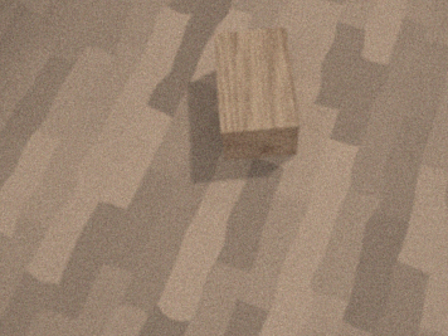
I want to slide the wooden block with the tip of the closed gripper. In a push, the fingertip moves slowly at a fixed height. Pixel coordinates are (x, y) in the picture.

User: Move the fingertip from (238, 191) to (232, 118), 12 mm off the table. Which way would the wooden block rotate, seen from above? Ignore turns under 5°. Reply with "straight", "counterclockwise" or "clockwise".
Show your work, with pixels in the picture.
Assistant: In the picture, it goes mostly up.
The center of mass is at (255, 94).
The push's line passes left of the center of mass.
Pushing up, left of the center of mass, turns it clockwise.
Answer: clockwise
